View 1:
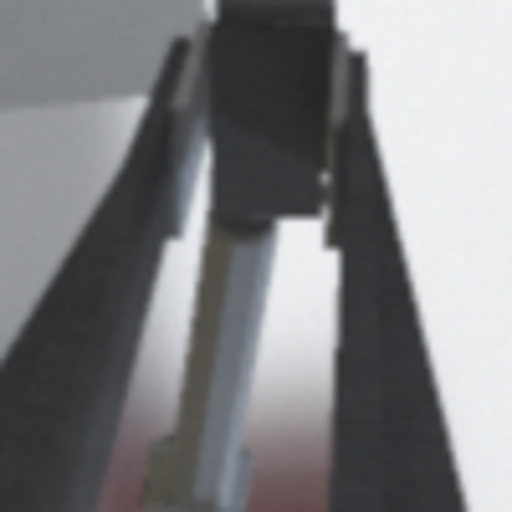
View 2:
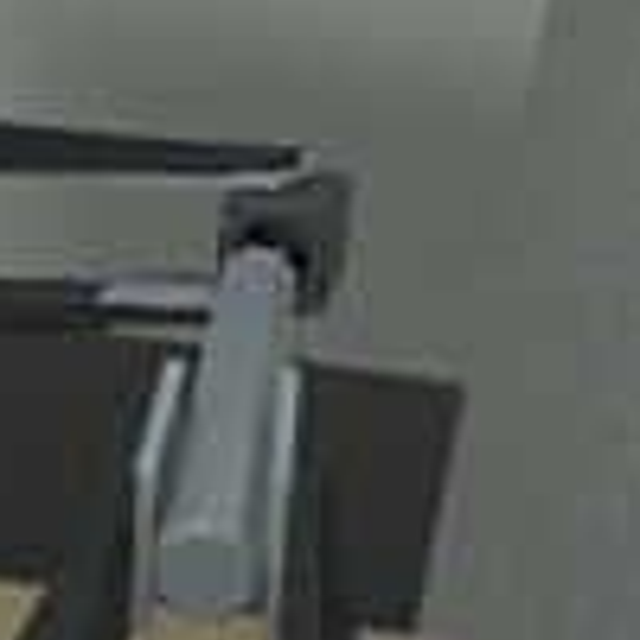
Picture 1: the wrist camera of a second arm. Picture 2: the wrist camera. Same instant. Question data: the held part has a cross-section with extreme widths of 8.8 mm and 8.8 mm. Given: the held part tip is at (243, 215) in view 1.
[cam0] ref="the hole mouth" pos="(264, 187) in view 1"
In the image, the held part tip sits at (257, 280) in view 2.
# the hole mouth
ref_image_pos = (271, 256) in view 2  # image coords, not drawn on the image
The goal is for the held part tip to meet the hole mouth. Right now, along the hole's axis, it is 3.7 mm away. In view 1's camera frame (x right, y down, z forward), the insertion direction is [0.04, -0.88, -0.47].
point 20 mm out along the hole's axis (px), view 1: (257, 313)
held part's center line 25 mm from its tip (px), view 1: (221, 354)
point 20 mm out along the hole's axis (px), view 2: (246, 290)
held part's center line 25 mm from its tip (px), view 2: (246, 348)
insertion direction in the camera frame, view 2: [0.20, -0.24, 0.95]
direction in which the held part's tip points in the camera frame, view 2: [0.10, -0.33, 0.94]
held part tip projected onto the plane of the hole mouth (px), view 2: (262, 274)
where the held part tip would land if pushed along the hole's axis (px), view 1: (245, 191)
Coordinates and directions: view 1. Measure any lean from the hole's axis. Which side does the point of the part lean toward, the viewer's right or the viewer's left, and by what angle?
The viewer's right, 5°
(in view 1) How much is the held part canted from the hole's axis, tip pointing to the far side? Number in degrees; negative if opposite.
-6
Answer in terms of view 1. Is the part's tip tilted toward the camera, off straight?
Yes.
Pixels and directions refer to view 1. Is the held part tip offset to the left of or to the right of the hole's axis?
left
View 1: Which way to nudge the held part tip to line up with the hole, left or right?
right
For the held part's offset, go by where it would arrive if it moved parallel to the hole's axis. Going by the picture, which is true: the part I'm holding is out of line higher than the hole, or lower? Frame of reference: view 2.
lower
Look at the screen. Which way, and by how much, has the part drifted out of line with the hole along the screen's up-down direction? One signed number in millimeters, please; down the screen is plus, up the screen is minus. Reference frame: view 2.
+2 mm
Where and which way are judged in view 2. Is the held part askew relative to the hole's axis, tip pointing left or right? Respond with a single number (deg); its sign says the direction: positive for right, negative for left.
-6
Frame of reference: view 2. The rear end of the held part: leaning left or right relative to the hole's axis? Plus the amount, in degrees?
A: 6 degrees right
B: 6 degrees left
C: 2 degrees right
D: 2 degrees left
A
